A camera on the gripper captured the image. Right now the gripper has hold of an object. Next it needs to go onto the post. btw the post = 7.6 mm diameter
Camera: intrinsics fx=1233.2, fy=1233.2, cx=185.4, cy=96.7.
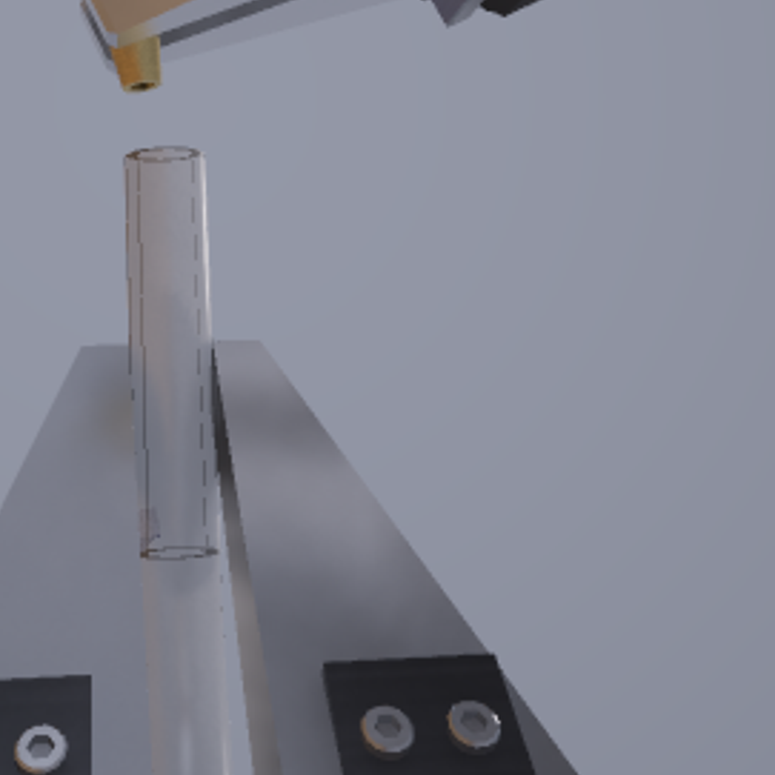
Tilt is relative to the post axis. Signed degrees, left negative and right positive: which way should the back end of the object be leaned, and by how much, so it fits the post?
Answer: +8°
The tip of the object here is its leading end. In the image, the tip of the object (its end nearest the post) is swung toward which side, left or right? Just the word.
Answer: right
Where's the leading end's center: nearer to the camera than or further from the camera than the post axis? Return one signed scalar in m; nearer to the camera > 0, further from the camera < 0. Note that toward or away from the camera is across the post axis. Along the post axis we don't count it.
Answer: +0.001
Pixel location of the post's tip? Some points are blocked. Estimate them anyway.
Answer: [142, 86]
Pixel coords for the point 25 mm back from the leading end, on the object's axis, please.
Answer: [170, 330]
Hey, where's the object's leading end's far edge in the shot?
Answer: [165, 161]
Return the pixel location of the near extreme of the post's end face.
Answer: [141, 81]
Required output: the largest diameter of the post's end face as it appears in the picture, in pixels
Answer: 40
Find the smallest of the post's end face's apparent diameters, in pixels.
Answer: 11
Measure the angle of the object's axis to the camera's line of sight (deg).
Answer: 80
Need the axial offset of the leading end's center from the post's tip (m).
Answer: 0.011
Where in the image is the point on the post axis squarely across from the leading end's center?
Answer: [154, 157]
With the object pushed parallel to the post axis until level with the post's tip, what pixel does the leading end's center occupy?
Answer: [151, 82]
